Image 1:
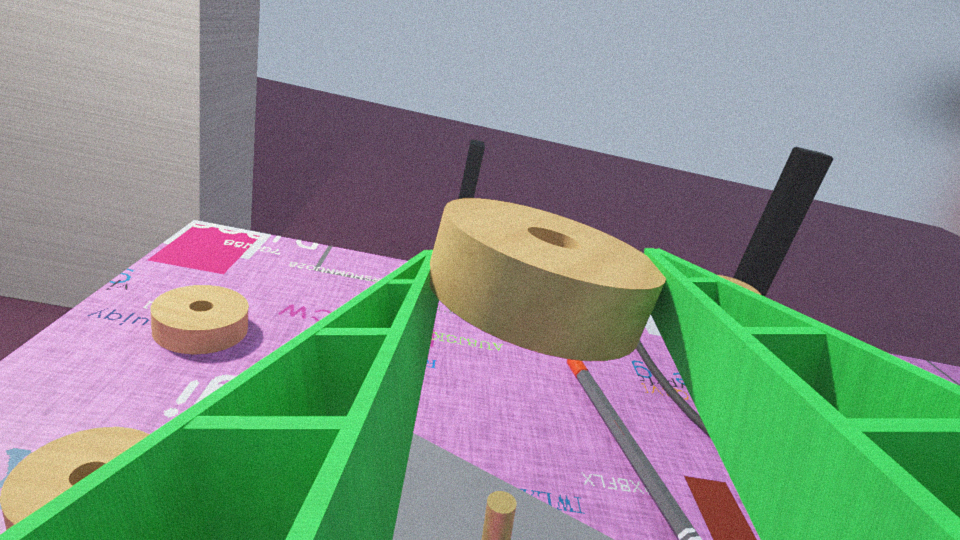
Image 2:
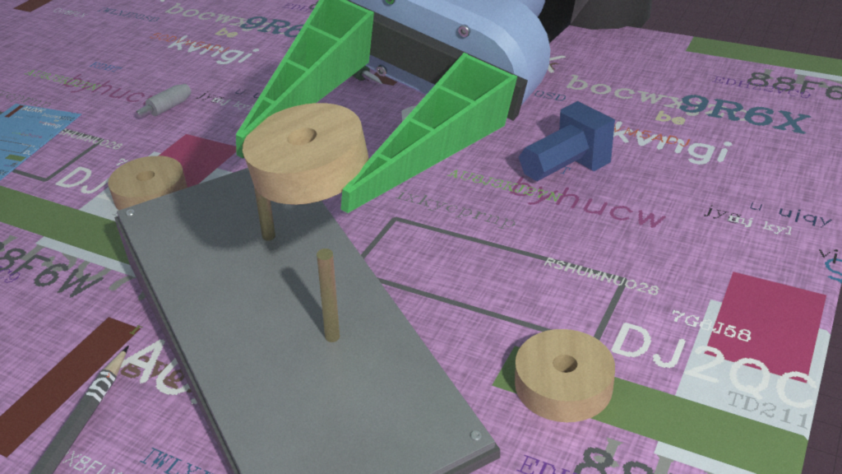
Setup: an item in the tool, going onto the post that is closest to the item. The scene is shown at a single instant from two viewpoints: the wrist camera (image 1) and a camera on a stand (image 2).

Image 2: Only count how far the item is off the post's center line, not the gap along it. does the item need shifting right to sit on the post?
yes
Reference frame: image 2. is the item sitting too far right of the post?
no
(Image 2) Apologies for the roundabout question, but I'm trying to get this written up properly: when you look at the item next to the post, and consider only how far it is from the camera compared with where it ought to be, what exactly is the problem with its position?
It's too close to the camera
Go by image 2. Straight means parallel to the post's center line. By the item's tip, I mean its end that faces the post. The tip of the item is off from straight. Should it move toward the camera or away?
away
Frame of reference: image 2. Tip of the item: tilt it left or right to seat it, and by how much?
Left by 8°
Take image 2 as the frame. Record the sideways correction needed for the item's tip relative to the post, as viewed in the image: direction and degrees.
Left, 8°
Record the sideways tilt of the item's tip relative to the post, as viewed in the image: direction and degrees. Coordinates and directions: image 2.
Right, 8°
